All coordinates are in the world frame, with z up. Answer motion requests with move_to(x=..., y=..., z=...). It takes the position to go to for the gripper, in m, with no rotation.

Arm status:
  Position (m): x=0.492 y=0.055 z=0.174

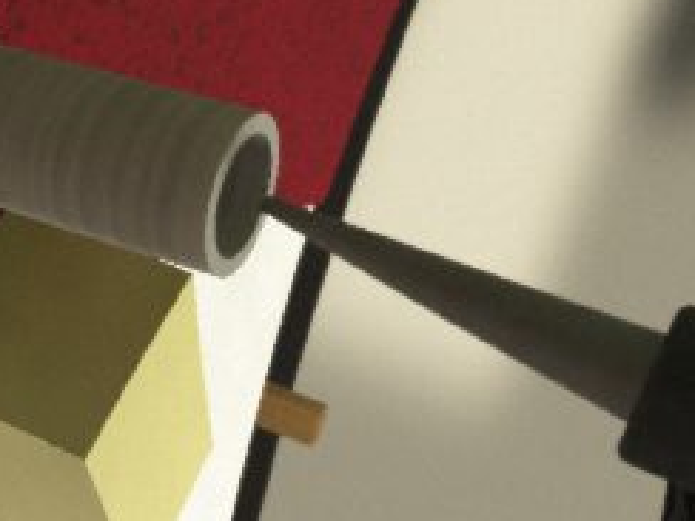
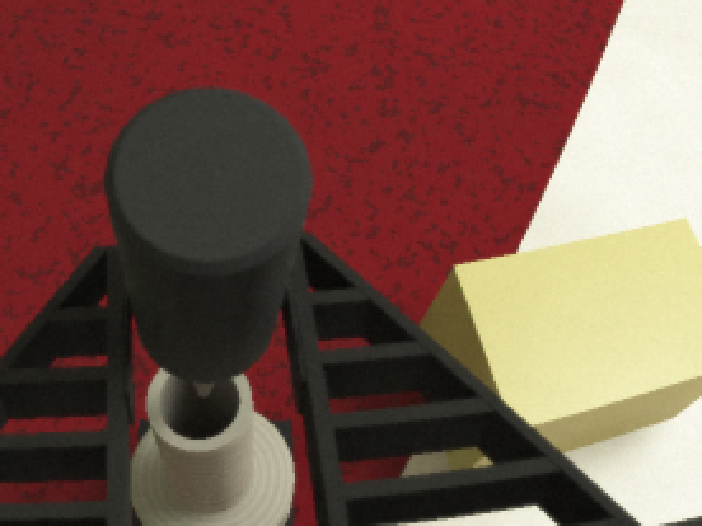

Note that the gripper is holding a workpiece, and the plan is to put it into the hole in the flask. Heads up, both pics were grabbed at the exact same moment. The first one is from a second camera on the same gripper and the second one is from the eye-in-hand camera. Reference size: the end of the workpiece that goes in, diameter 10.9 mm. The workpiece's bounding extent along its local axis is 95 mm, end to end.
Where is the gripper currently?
x=0.492 y=0.055 z=0.174
